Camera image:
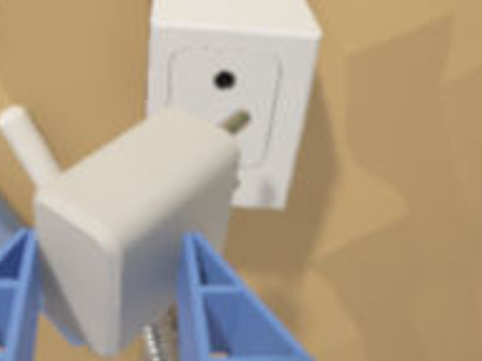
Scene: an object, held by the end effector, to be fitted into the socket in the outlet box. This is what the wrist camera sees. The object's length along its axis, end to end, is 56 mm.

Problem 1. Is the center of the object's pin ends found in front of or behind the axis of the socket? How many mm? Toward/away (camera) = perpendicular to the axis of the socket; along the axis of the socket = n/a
In front, 1 mm
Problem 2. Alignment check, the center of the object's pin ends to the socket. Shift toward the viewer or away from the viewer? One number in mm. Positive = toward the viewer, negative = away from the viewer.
-1
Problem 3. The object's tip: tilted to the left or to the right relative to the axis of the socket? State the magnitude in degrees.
Right, 34.8°
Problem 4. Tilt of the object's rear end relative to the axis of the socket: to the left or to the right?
Left
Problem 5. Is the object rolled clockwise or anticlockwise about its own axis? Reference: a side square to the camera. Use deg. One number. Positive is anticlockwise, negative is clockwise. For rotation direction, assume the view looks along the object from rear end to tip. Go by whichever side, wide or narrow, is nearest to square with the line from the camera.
31.7
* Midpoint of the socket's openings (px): (220, 111)
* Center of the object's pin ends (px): (238, 149)
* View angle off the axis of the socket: 31.6°
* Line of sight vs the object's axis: 43.2°
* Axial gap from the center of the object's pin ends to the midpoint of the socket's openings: 20 mm
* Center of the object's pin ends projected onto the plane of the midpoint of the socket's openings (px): (233, 106)
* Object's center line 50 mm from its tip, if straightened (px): (252, 313)
